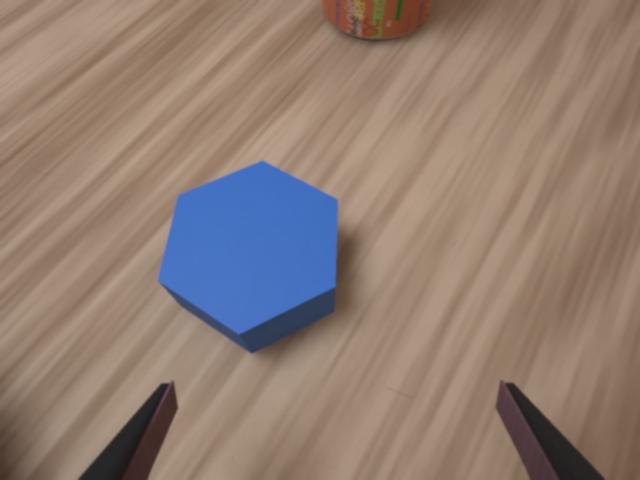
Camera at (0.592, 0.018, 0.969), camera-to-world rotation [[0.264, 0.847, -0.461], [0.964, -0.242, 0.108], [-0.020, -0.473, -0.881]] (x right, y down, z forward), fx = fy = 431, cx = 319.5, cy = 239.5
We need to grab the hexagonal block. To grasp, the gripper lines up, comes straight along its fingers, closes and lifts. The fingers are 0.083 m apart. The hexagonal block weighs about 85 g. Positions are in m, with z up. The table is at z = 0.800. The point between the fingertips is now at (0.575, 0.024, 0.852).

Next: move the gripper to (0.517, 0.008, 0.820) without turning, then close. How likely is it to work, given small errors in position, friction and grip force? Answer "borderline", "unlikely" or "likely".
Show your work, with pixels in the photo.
Open fingertips: (143, 264) and (359, 263)
Their height above the table: 0.020 m
Way in: clear.
The fingers overlap it by 0.017 m from their tips.
Width at the pads: 0.063 m
Once gripped, the pads press on it head-on.
Weight: about 85 g
Center of mass: (257, 254)
The pads can hold that.
Answer: likely

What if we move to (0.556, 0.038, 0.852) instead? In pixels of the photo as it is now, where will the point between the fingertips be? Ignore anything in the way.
(363, 309)

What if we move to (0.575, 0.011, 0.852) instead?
(283, 409)

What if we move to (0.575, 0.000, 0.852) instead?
(242, 421)
